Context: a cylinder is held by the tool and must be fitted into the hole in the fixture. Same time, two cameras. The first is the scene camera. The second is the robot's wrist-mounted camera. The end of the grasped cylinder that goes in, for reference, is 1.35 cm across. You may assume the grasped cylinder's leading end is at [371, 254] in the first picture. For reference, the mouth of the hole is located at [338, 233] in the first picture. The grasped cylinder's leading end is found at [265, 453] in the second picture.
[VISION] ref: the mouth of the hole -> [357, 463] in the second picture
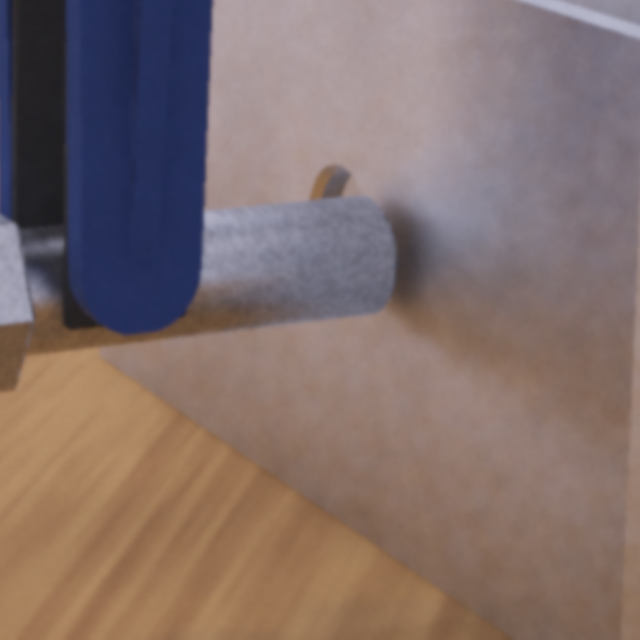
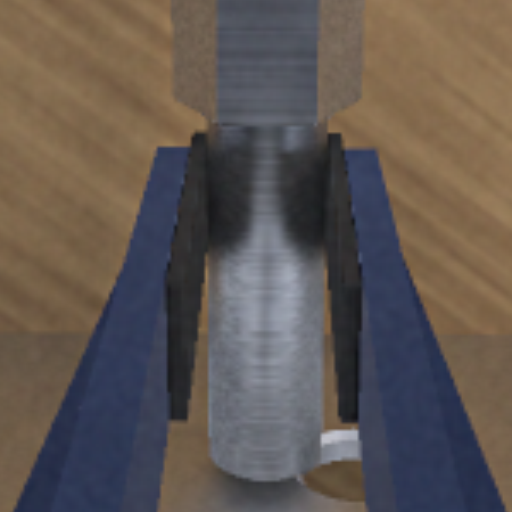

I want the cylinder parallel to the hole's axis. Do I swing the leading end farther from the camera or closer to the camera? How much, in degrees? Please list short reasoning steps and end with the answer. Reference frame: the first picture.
If it were straight, the cylinder would be seen about 63° from end-on
It's seen about 63° from end-on
Its rear end leans 63 - 63 = 0°
=> 0 deg

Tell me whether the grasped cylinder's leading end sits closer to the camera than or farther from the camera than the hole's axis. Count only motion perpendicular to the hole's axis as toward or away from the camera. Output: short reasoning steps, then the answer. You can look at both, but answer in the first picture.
The first picture: leading end at [371, 254], hole at [338, 233]
The second picture: leading end at [265, 453], hole at [357, 463]
Let g be the gap along the axis, d the offset away from the first picture's camera, and s the offset downward in the first picture
s ≈ 2.8 mm
In the first picture it looks -3.5 mm out along the axis: 0.89 g + 0.45 d = -3.5
In the second picture it looks -11.2 mm across the axis (right is positive): 0.94 d - 0.34 s = -11.2
Solving: g = 1.6 mm, d = -10.9 mm
=> Closer
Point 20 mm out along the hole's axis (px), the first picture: [181, 249]
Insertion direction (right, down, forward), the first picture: [0.88, -0.06, 0.47]
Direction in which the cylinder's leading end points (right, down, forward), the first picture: [0.88, -0.06, 0.47]
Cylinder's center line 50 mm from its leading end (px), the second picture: [267, 52]
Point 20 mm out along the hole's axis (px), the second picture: [361, 314]
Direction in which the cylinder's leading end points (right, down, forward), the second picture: [-0.01, 0.95, 0.32]
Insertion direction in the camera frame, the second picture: [-0.01, 0.95, 0.32]
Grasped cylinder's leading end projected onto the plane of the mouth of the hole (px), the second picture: [265, 465]
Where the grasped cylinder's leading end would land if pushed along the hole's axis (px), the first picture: [384, 252]
